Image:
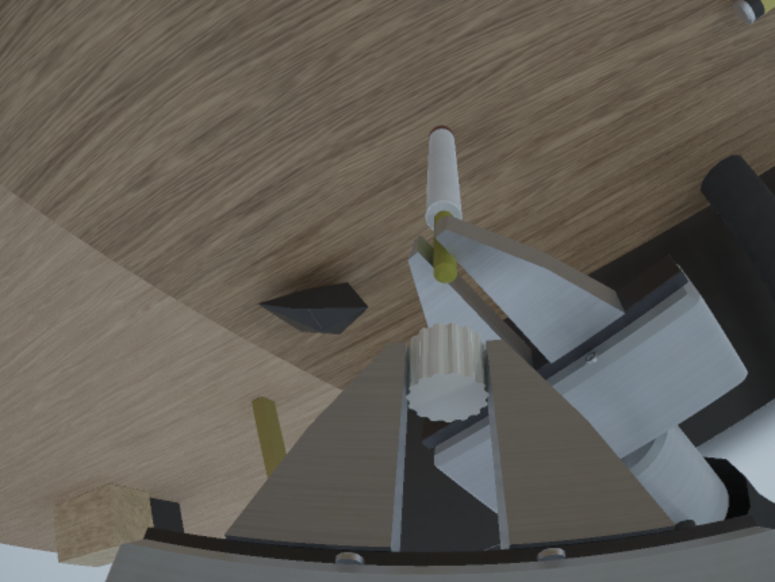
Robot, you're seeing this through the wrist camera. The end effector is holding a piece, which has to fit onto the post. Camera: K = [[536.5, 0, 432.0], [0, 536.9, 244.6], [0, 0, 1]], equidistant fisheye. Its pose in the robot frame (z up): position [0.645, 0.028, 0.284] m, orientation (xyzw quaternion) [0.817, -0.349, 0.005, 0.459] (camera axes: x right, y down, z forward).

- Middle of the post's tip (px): [445, 276]
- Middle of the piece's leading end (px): [446, 349]
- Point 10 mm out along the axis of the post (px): [445, 293]
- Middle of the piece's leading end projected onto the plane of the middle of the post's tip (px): [445, 295]
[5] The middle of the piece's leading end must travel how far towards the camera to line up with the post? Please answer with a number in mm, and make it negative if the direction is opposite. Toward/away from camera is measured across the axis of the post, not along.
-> 7.5
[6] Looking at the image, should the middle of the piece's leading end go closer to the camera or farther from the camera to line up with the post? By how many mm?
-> 7.5 mm closer
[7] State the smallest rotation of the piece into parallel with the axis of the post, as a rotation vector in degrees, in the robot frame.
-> [-7, 5, -3]
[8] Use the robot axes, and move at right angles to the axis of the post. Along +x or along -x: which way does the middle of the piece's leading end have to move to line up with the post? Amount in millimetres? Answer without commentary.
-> 4.8 mm +x
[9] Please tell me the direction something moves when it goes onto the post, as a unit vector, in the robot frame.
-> [0.00, -0.51, -0.86]
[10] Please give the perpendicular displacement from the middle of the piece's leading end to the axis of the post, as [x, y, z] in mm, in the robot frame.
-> [4.8, 4.9, -2.9]
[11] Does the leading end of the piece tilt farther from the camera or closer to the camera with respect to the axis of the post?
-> Closer
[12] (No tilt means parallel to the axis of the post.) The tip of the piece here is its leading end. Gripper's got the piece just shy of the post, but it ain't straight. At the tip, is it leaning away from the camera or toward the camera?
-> Toward
